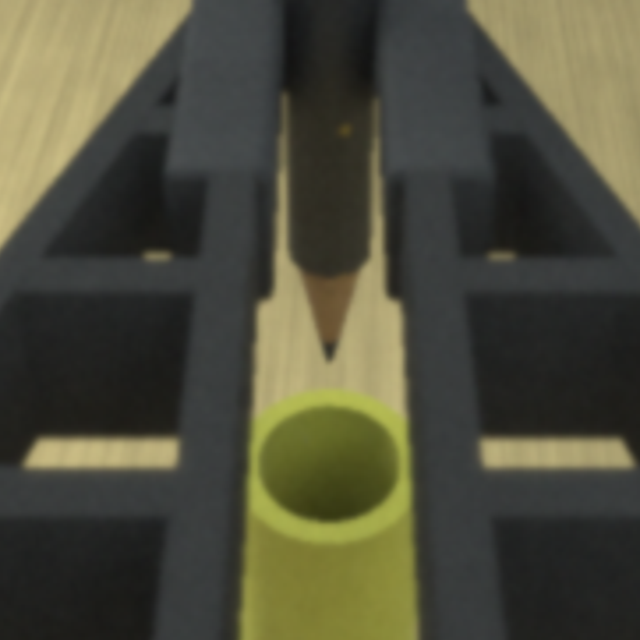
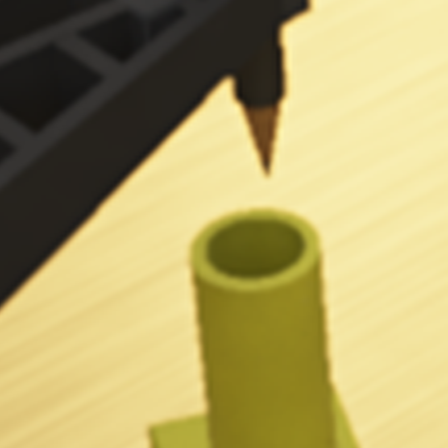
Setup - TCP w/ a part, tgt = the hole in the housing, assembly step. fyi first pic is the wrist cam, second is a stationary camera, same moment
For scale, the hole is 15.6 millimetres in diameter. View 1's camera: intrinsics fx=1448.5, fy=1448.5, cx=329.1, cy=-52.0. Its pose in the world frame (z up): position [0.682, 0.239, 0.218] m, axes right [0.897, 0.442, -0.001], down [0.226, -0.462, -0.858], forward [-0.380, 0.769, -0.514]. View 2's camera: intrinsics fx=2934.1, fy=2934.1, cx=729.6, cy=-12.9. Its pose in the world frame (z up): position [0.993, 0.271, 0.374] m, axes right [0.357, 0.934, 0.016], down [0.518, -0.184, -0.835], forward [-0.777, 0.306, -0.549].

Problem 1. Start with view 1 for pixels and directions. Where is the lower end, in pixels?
(329, 360)

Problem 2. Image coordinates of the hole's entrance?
(329, 461)

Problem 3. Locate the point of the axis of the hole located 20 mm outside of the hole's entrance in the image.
(329, 328)

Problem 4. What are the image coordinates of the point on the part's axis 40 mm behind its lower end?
(329, 52)

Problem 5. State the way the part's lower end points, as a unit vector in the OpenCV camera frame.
[0.00, 0.86, 0.52]

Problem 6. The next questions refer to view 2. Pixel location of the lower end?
(267, 177)

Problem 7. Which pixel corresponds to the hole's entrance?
(255, 247)

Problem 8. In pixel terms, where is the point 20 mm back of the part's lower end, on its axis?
(258, 70)

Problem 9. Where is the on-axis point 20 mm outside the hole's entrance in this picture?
(245, 143)

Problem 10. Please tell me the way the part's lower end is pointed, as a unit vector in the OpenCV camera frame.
[-0.02, 0.83, 0.55]

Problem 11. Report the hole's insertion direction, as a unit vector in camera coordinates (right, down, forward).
[-0.02, 0.84, 0.55]

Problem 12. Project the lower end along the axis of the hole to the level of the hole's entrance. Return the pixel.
(273, 237)

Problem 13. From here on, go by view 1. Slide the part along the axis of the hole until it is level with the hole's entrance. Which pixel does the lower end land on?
(329, 436)

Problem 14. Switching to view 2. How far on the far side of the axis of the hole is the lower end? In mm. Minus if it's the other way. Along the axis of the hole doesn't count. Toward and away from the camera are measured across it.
2.0

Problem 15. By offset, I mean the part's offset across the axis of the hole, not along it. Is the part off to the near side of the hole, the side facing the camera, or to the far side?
far

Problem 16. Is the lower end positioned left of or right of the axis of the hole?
right

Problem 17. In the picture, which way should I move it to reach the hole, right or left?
left

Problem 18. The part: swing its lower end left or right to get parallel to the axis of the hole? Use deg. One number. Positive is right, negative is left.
0.0

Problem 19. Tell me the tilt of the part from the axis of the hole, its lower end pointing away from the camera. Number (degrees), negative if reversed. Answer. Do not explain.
0.1
